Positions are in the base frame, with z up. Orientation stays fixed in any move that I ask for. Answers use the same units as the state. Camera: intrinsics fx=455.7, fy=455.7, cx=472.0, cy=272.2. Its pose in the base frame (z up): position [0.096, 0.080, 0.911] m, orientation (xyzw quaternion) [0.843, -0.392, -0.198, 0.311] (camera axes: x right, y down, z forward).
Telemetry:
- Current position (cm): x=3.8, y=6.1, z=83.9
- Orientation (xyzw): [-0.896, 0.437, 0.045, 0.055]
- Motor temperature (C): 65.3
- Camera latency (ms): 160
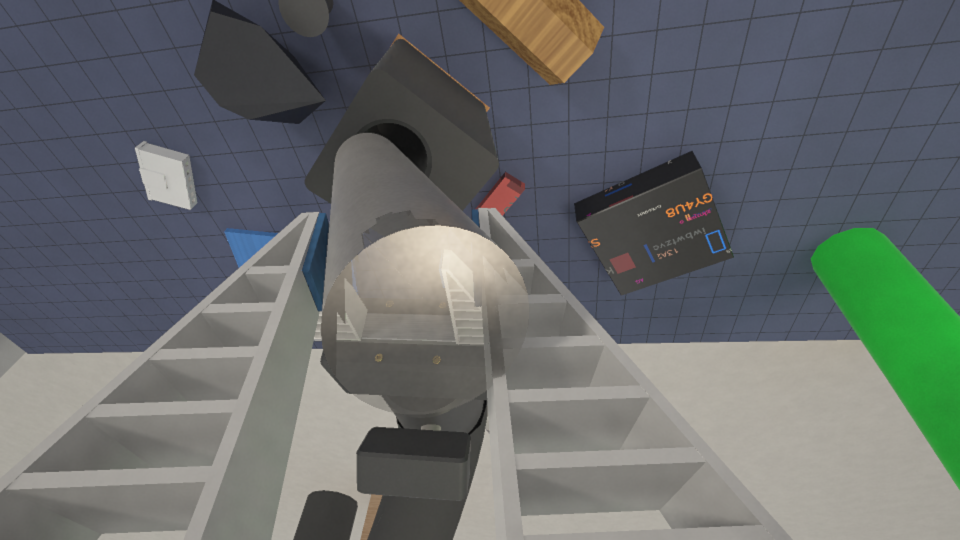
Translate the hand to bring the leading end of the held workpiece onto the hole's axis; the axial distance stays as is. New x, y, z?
x=4.3, y=5.5, z=83.8
